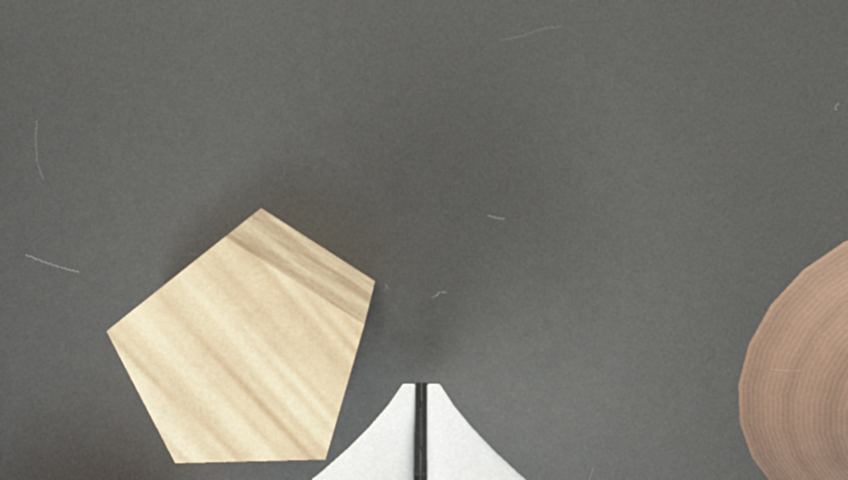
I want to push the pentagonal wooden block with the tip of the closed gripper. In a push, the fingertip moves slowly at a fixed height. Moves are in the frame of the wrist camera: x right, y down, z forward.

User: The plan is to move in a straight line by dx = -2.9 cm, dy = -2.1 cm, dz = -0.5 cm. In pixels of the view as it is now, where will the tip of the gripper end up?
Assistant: (282, 310)

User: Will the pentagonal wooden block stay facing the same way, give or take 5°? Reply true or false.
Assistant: false
